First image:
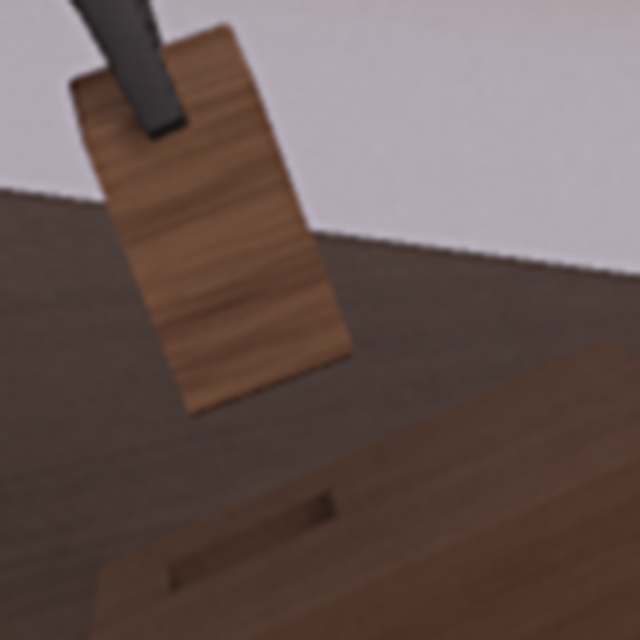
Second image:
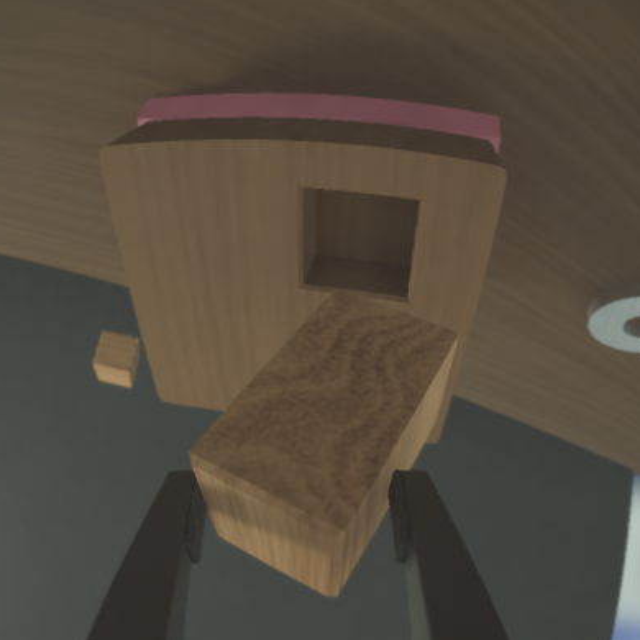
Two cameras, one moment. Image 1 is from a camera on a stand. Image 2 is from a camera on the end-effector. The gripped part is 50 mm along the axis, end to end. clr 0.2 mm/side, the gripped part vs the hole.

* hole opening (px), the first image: x=247, y=537
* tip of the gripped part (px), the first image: x=262, y=353
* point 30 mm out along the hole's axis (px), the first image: x=168, y=360
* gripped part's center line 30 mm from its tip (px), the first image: x=199, y=189
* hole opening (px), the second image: x=357, y=245
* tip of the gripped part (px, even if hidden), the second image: x=391, y=354
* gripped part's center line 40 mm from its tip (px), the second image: x=295, y=493
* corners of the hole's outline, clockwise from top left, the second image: x=301, y=188, x=421, y=202, x=407, y=299, x=302, y=286
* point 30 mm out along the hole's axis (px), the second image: x=338, y=314
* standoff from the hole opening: 23.7 mm
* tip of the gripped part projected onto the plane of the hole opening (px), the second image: x=398, y=296
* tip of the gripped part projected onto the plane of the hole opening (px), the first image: x=322, y=489
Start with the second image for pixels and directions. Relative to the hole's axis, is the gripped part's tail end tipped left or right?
left
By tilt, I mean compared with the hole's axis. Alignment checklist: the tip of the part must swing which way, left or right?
left
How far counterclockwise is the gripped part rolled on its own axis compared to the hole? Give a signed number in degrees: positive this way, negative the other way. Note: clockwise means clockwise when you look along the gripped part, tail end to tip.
0
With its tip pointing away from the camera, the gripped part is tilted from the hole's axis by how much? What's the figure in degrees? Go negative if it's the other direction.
-5
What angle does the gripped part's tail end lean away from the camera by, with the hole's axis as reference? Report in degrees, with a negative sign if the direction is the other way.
5
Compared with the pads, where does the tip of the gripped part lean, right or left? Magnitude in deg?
right, 31°
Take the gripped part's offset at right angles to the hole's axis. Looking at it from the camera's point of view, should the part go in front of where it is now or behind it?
front
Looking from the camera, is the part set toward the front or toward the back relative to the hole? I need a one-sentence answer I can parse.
It is set toward the back.
